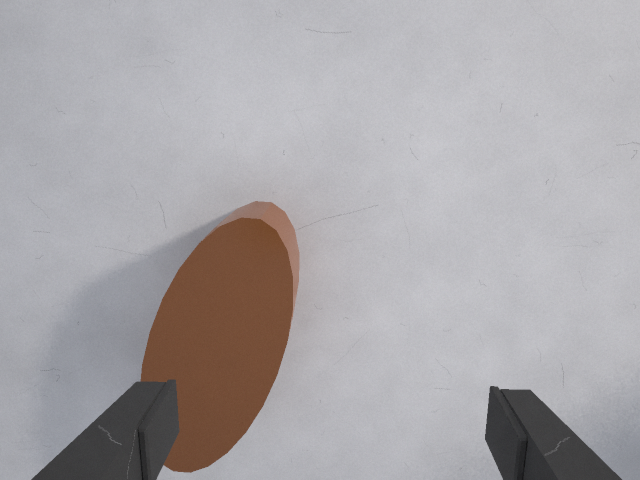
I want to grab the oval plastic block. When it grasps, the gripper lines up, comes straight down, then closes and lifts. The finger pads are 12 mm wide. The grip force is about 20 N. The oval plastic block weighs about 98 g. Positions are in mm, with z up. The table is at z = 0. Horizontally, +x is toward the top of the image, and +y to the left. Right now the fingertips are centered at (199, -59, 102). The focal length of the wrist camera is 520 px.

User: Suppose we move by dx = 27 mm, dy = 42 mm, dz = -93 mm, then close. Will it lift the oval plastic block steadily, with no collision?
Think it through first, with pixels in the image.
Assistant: Open fingertips: (132, 192) and (299, 194)
Their height above the table: 9 mm
Way in: clear.
The fingers overlap it by 21 mm from their tips.
They only catch its edge, so the first finger pushes it aside.
Answer: No.

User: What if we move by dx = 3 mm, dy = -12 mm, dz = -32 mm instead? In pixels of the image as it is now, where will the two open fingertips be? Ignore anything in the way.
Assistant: (262, 324) and (501, 329)

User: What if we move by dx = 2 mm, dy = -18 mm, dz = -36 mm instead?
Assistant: (285, 321) and (517, 325)

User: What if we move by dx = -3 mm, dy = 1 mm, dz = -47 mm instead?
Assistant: (225, 322) and (436, 326)
